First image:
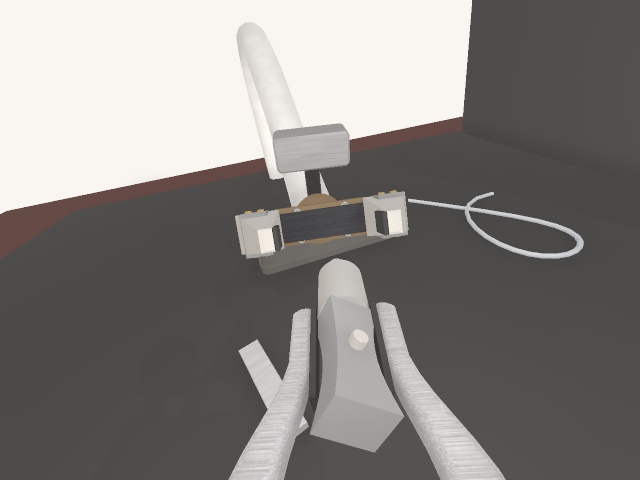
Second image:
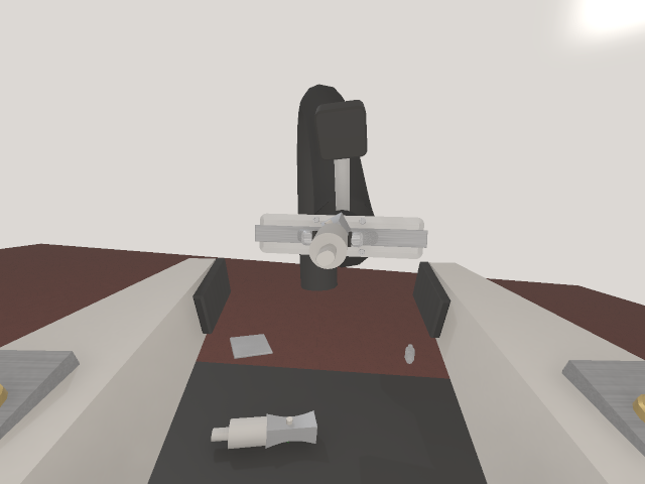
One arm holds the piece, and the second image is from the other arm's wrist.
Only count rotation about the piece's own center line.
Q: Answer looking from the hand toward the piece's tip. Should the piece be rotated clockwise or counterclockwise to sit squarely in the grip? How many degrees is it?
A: counterclockwise, 29 degrees
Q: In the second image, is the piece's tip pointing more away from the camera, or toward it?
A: toward
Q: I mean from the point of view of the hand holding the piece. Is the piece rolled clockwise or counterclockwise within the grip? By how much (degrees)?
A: clockwise, 29 degrees
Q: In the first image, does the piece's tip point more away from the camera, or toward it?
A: away
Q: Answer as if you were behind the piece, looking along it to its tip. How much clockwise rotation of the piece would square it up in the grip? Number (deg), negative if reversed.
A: -29
